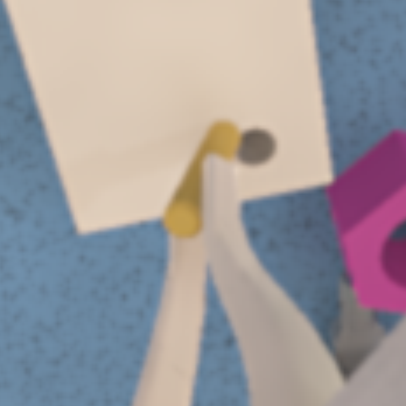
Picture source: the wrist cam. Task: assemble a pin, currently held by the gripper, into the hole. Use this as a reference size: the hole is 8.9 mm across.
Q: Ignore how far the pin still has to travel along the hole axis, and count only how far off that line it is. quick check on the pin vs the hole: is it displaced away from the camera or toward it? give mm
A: toward the camera, 5.2 mm
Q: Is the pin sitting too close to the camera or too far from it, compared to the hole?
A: Too close
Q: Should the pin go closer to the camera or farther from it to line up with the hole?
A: Farther
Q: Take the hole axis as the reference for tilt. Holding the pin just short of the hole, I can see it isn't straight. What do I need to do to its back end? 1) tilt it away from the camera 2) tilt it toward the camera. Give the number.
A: 1
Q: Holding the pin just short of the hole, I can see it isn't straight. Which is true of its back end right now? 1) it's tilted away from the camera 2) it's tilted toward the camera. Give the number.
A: 2
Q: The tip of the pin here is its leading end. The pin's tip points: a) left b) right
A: b
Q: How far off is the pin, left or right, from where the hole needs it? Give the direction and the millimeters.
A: 5.1 mm left
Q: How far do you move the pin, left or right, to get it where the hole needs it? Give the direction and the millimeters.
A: 5.1 mm right
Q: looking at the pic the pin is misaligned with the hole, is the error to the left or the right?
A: to the left
